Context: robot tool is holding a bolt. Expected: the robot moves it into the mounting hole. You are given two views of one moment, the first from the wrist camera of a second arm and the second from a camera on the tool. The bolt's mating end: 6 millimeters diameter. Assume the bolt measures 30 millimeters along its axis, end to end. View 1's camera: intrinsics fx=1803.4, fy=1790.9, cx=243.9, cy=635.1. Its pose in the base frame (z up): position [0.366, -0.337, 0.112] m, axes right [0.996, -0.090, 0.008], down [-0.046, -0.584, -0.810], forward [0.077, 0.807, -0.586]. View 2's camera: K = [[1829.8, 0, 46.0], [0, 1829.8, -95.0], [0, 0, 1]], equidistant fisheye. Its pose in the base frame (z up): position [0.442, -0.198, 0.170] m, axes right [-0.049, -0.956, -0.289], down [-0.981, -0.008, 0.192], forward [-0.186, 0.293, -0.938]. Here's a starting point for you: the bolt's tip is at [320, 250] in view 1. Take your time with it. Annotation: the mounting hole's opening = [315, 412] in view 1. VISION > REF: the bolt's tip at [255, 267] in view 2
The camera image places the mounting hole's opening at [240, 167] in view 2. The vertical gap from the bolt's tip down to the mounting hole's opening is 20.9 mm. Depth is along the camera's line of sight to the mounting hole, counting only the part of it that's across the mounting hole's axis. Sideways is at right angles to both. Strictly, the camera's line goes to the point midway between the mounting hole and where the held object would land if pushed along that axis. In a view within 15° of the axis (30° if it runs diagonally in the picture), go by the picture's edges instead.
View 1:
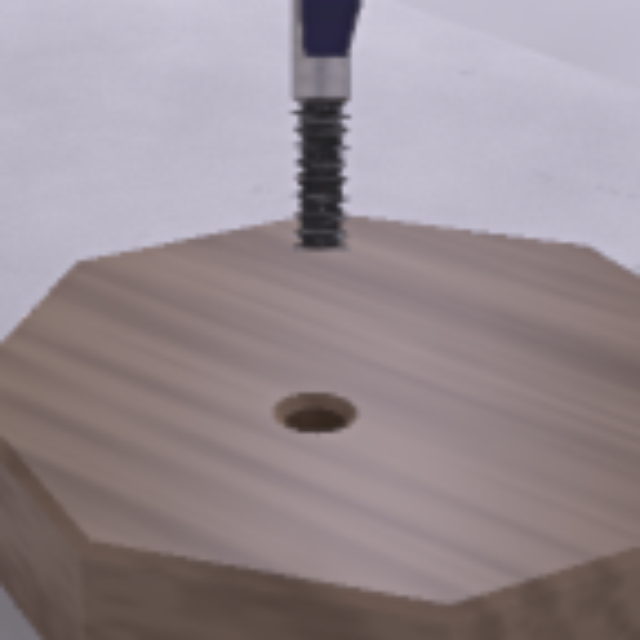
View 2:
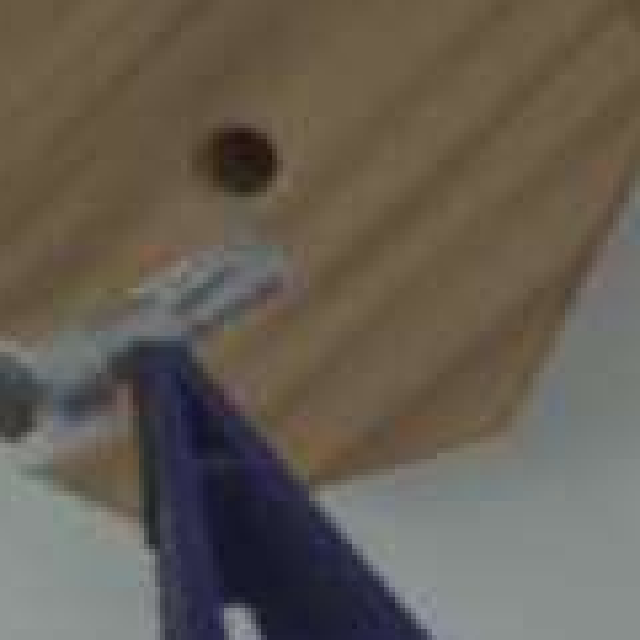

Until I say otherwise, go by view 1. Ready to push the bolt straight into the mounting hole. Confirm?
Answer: Not yet. Swing the bolt's tail end 21.8° closer to the camera, pivoting on its tip. Shift the bolt 5.3 mm farther from the camera. Then guide it straight in.
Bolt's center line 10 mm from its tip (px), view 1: [321, 145]
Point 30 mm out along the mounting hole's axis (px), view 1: [324, 141]
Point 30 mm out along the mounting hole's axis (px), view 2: [161, 300]
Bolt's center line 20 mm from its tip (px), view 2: [99, 356]
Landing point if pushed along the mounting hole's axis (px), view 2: [299, 178]
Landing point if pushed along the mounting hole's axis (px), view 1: [314, 437]
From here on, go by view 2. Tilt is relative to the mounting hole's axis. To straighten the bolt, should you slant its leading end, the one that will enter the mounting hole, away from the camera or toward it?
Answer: away
